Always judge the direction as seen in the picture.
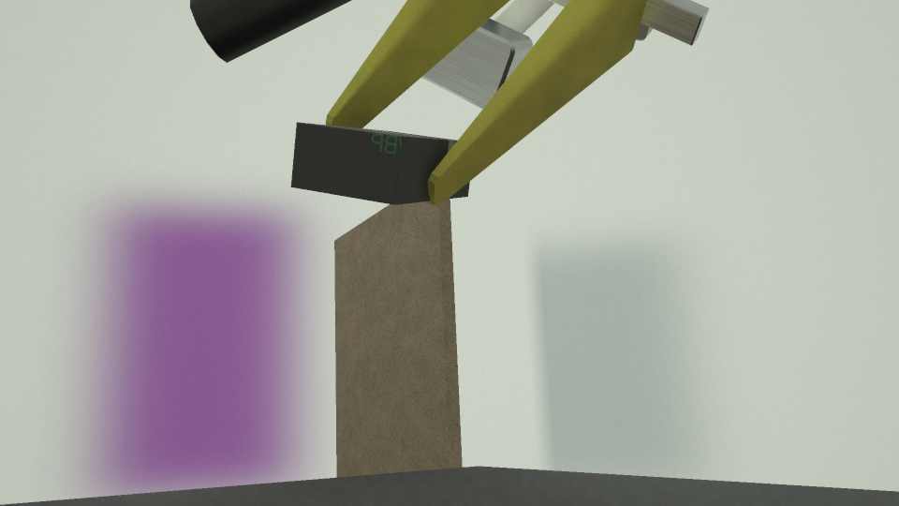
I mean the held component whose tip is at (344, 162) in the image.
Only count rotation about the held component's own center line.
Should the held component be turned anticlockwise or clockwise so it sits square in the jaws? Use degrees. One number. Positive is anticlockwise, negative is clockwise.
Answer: -19.3
